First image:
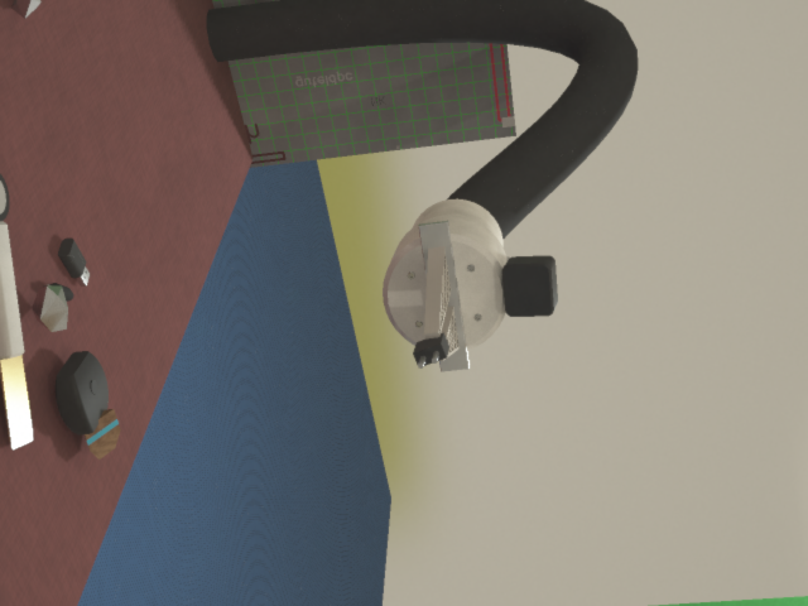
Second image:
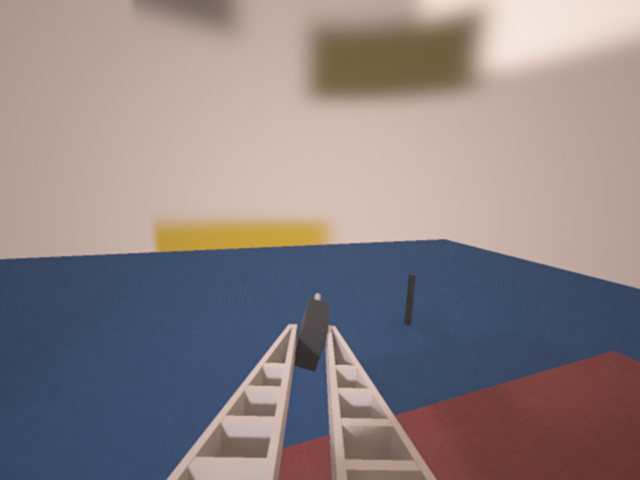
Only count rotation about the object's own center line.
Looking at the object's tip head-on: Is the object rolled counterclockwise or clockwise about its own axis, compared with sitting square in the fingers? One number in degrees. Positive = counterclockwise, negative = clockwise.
+14
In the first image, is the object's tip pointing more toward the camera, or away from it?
toward
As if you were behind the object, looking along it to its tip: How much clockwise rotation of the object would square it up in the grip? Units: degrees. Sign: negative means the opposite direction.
-14
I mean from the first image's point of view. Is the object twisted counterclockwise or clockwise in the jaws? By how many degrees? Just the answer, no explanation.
14° counterclockwise
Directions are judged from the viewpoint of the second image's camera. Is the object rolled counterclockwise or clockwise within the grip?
clockwise
